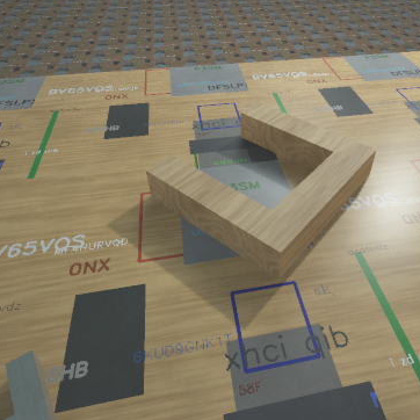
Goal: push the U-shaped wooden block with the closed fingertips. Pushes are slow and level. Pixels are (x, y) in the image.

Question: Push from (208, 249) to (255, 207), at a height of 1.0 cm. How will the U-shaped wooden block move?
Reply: It slides along with almost no turn.
